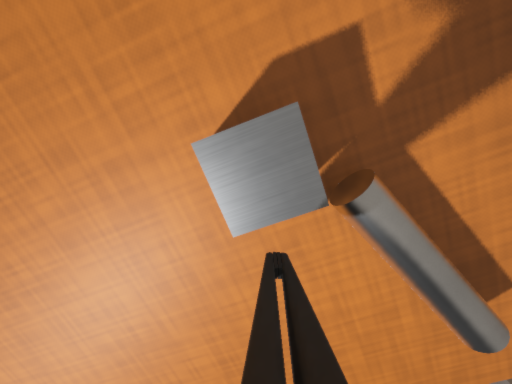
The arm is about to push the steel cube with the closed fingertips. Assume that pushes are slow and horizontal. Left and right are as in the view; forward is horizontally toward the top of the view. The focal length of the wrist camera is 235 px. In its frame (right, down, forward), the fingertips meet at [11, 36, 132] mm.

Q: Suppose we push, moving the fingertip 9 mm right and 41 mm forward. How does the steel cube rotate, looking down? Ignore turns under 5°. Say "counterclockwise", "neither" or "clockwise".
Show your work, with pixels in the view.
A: The push goes from [276, 256] to [296, 185].
In the view, it goes mostly up.
The center of mass is at [262, 165].
The push's line passes right of the center of mass.
Pushing up, right of the center of mass, turns it counterclockwise.
Answer: counterclockwise

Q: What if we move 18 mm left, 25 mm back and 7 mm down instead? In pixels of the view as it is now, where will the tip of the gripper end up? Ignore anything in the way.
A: [245, 284]

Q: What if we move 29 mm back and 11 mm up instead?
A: [276, 313]
